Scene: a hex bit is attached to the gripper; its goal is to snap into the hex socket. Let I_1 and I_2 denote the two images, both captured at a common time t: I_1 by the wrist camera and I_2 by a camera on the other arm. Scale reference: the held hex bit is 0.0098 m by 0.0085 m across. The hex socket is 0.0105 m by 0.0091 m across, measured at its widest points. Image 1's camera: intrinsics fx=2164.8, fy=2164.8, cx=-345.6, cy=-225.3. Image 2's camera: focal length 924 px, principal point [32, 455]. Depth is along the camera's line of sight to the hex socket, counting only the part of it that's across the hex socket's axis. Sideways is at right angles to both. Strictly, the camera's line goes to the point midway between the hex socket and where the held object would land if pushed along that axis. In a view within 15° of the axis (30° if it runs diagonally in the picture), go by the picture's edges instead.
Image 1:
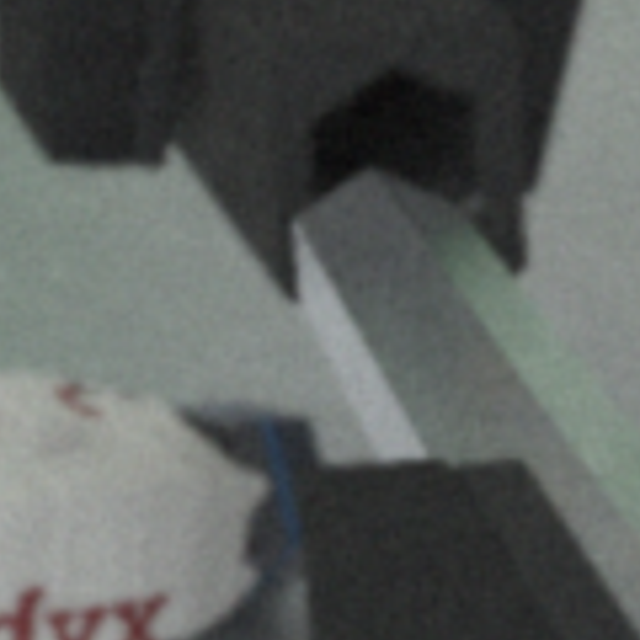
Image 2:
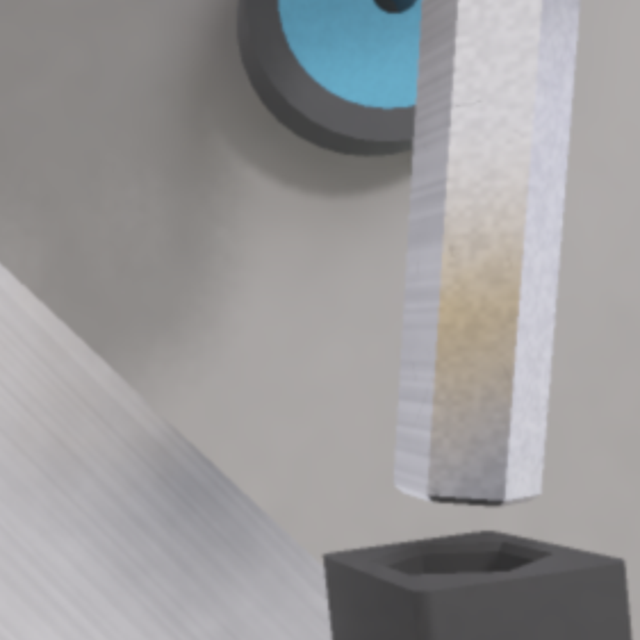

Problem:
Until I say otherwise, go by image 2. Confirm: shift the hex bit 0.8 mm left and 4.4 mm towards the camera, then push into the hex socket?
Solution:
Not yet. Tilt the hex bit's tail end 9 deg left, pivoting on its tip. Then make that move, and guide it straight in.

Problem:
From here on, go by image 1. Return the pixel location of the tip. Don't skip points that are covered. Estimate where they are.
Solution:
[375, 252]

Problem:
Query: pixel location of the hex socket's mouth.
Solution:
[399, 161]

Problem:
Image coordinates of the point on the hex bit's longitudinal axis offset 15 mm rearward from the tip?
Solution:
[445, 360]

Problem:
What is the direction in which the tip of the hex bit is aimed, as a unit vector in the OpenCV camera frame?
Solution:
[0.11, -0.13, 0.99]

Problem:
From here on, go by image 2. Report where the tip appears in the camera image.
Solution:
[464, 496]

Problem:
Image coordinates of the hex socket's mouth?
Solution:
[458, 557]

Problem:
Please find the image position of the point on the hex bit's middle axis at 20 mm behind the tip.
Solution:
[483, 219]

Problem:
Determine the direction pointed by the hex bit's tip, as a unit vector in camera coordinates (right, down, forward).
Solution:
[-0.01, 0.99, 0.13]

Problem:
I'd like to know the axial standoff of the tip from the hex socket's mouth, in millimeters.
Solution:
3.6

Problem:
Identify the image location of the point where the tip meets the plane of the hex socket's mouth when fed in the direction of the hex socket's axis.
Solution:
[469, 544]

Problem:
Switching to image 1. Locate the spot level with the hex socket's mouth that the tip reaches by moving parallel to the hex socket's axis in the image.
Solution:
[352, 225]

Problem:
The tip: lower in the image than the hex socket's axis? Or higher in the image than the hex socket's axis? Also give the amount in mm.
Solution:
3.7 mm lower

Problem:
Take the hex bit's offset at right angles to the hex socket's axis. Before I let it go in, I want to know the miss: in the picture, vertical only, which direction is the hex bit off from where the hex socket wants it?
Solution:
Down
